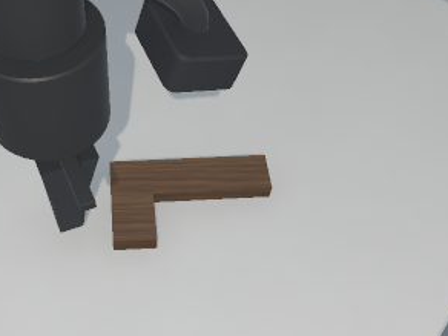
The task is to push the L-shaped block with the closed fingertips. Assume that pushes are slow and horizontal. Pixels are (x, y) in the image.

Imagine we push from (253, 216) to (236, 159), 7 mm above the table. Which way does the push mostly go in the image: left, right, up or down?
up

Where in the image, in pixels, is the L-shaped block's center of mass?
(176, 189)

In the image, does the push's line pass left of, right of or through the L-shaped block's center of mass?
Right of it

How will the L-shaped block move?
It slides, and turns counterclockwise by about 25° (seen from above).
